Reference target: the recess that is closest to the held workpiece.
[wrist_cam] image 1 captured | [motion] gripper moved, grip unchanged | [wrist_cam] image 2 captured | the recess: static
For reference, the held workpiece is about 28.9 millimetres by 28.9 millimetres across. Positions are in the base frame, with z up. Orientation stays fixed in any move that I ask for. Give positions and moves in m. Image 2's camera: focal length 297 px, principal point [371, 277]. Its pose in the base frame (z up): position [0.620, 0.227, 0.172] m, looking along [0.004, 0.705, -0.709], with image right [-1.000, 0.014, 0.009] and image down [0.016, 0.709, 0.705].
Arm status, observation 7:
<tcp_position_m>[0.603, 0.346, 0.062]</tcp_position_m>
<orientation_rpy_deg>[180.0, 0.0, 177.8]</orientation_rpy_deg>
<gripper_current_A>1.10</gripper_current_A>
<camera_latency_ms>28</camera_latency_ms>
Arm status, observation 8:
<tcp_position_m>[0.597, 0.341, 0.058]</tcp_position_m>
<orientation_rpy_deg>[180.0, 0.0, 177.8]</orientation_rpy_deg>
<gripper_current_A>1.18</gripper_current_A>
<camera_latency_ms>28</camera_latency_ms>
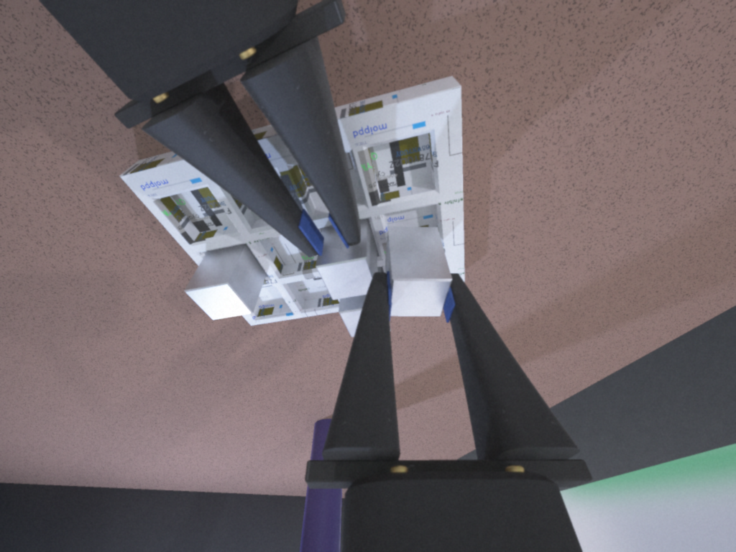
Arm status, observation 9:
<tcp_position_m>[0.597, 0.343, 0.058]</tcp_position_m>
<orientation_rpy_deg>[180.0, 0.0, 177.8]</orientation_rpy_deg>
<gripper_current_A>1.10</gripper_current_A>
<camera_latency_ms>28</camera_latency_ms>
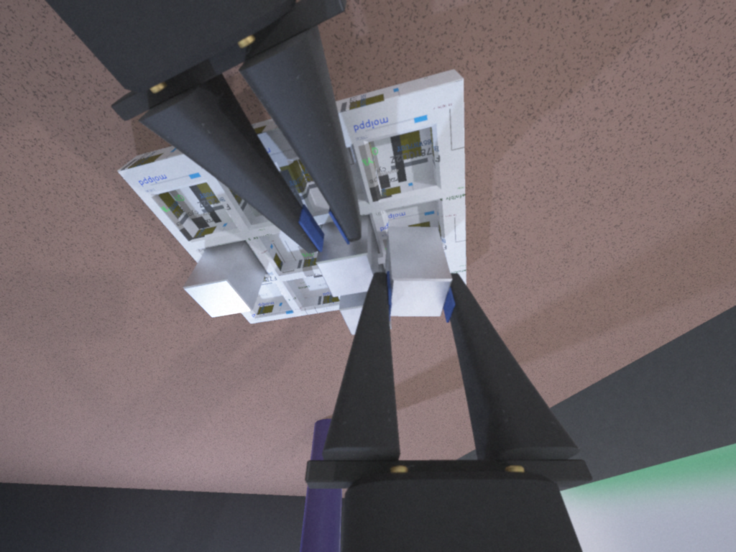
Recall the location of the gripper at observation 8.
[0.597, 0.341, 0.058]

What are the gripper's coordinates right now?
[0.597, 0.343, 0.058]

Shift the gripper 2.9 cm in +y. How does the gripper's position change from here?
[0.000, 0.029, 0.000]
